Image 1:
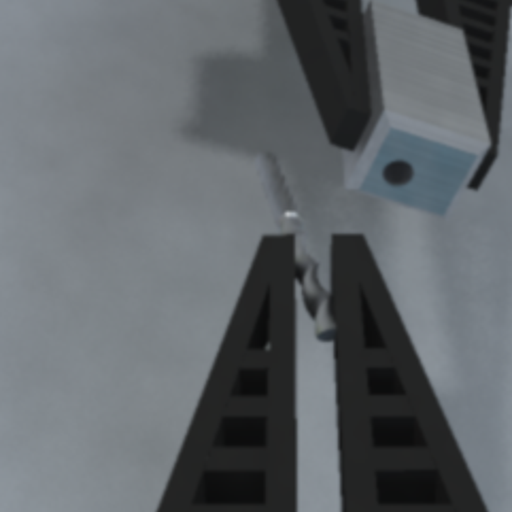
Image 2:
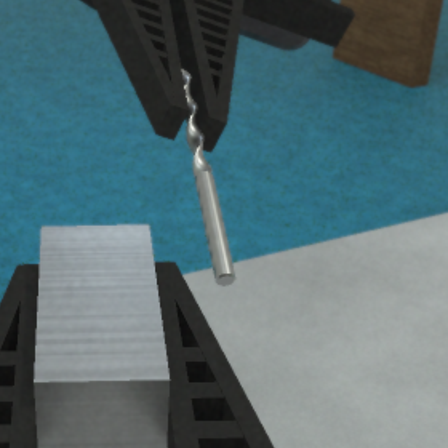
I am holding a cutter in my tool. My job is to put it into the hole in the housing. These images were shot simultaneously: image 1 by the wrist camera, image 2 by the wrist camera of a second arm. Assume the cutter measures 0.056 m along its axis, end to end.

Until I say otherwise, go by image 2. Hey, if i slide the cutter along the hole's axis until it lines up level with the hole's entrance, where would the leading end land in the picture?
(226, 283)
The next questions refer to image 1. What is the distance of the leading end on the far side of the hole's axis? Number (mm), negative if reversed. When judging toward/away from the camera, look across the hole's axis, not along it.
-4.0
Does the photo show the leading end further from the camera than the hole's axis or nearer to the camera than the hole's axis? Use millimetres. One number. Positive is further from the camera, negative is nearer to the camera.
-4.0
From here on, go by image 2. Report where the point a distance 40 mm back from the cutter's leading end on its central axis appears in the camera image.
(192, 123)
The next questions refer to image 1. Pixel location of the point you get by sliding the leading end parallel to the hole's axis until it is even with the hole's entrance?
(266, 159)
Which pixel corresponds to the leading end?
(266, 161)
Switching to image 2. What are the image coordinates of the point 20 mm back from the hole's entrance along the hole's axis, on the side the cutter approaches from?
(107, 202)
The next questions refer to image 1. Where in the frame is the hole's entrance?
(398, 173)
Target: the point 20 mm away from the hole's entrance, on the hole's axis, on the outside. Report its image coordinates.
(408, 255)
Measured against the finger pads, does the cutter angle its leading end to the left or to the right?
left
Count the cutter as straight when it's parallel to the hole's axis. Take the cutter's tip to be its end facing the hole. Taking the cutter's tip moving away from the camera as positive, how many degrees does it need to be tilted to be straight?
-14°
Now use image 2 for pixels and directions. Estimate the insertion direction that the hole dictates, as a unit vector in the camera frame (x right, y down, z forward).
[0.01, 0.52, -0.85]
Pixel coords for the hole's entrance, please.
(111, 263)
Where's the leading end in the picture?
(225, 281)
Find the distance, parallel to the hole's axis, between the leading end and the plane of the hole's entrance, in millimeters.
0.7 mm
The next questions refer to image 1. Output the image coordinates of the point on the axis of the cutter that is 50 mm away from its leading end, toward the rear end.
(322, 309)
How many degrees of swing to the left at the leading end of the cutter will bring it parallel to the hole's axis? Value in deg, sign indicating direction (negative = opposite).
-9
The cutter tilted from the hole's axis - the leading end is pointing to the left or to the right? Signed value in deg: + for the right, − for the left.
-9
